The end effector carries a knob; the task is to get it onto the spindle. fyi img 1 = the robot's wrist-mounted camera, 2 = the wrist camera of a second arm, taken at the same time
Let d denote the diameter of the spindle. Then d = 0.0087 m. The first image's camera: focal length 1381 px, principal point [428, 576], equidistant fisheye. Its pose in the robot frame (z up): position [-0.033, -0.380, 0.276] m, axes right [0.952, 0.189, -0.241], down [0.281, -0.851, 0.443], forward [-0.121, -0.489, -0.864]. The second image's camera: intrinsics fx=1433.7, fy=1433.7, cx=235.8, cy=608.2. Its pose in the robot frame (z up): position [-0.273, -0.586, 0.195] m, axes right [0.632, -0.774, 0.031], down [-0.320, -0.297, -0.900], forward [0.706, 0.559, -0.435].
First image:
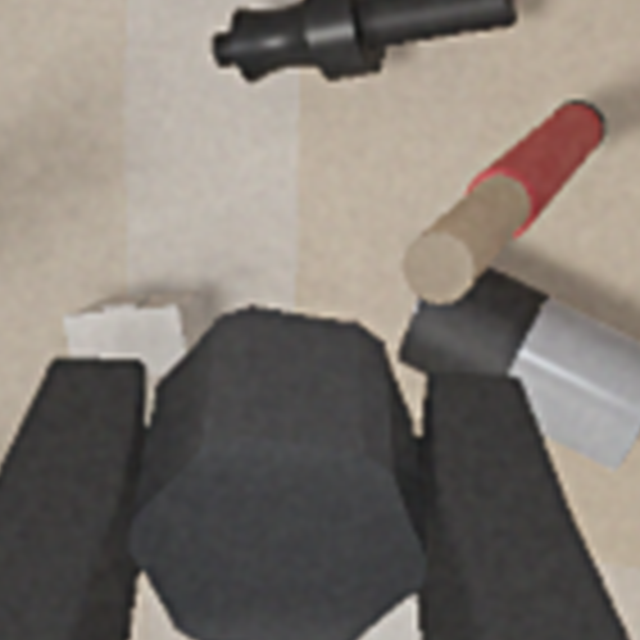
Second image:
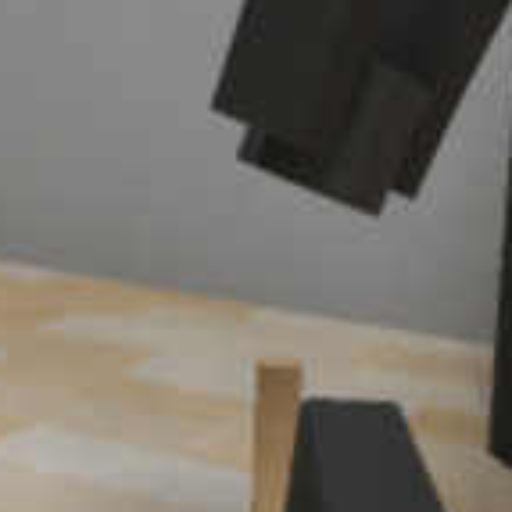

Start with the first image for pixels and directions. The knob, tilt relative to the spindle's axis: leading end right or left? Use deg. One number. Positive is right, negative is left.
-17
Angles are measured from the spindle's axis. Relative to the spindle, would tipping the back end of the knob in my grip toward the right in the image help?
No
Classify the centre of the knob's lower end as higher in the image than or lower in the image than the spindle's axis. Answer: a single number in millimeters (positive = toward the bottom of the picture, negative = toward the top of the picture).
7.4
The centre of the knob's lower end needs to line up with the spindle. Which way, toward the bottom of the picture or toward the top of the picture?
Up
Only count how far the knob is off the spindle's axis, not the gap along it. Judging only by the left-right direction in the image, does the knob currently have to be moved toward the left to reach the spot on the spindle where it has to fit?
No
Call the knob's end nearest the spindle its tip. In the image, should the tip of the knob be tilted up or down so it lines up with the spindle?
down
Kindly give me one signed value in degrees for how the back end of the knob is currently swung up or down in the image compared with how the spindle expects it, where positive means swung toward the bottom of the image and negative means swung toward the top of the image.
+14°
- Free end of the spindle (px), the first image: [437, 268]
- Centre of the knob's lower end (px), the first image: [283, 415]
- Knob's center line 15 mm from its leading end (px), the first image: [280, 506]
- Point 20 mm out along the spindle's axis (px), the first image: [393, 313]
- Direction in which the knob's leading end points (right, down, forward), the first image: [-0.06, -0.65, 0.76]
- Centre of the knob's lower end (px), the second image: [306, 188]
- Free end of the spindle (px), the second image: [280, 360]
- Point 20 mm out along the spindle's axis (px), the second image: [284, 253]
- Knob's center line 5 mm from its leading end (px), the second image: [318, 160]
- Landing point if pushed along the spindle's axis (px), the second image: [297, 376]
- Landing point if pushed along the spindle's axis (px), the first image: [374, 322]
